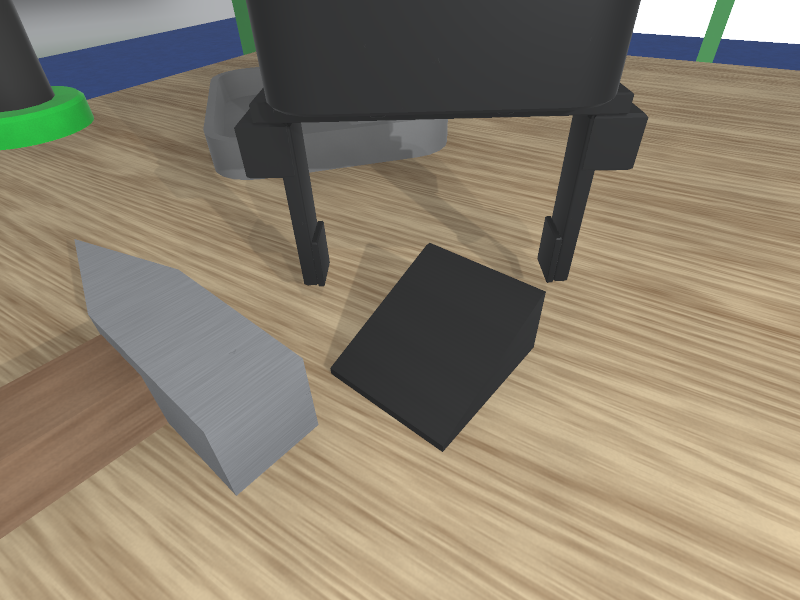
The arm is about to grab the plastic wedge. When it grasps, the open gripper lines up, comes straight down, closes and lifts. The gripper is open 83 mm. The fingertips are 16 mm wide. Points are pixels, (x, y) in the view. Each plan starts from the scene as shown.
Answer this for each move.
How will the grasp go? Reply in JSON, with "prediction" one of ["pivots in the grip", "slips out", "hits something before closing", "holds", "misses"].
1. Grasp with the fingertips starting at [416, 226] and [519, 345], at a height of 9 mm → {"prediction": "hits something before closing"}
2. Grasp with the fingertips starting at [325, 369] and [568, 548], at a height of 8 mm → {"prediction": "misses"}
